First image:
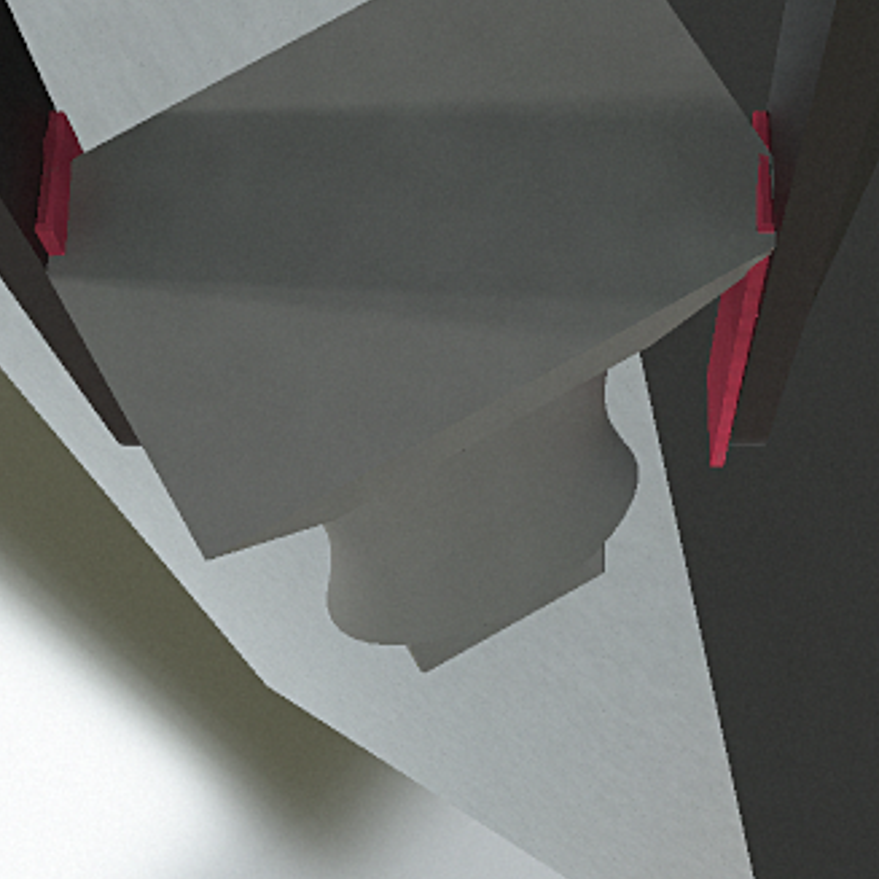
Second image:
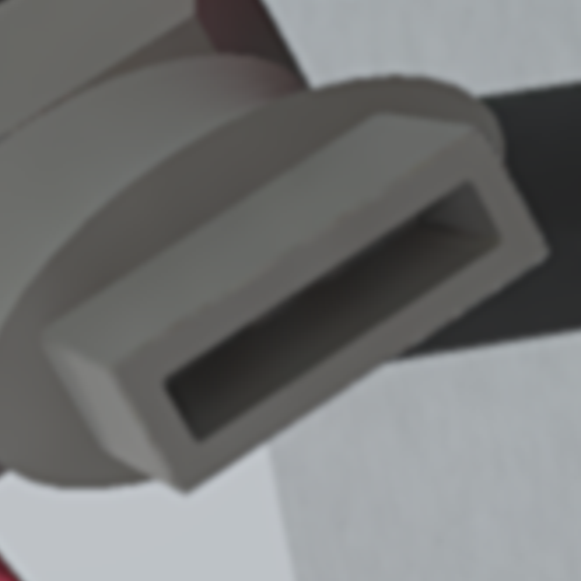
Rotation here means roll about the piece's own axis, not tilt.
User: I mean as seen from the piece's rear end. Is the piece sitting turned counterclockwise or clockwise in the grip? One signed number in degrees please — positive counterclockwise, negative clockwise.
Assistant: 30

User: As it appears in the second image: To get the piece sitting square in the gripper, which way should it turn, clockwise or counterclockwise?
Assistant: Counterclockwise

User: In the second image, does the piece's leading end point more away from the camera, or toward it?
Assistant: Toward
